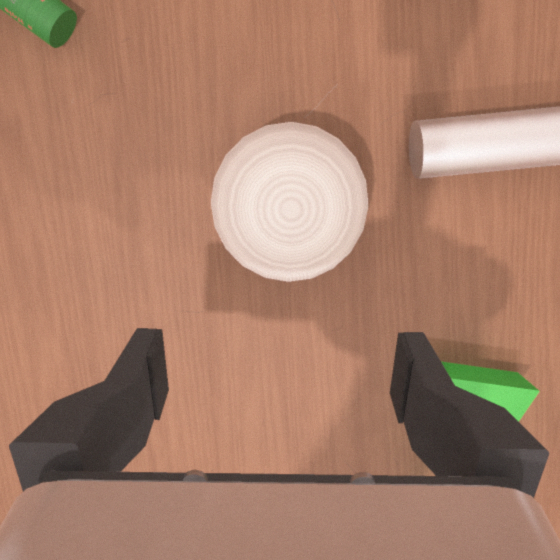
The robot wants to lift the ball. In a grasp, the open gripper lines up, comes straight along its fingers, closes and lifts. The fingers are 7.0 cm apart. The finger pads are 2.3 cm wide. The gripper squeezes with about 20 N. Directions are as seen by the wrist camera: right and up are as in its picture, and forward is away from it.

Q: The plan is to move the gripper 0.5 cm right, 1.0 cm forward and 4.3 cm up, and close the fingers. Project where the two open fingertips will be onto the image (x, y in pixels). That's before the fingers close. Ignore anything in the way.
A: (188, 223) and (401, 226)

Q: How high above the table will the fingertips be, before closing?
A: 5.2 cm

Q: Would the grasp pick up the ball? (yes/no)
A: no

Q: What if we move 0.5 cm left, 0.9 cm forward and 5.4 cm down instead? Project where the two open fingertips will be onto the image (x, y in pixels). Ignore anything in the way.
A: (156, 521) and (370, 524)

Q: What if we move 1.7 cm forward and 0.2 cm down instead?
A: (177, 359) and (382, 361)

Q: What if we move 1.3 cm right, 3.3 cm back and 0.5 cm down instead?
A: (190, 403) and (479, 407)

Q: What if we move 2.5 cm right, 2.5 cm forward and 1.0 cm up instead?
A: (250, 320) and (446, 323)

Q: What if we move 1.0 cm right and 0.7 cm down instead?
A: (198, 382) and (425, 385)

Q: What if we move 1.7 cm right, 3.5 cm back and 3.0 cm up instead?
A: (205, 256) and (497, 260)
